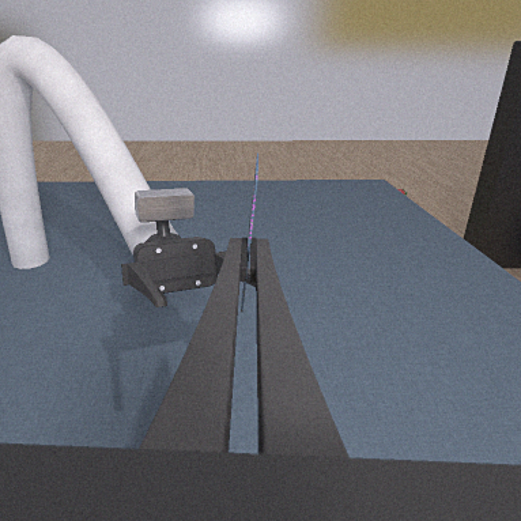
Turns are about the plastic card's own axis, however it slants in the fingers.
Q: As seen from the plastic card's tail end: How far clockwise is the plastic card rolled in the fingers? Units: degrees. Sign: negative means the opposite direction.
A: 4.7
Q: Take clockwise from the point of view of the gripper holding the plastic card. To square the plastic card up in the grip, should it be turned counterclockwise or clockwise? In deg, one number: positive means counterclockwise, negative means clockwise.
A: 4.7
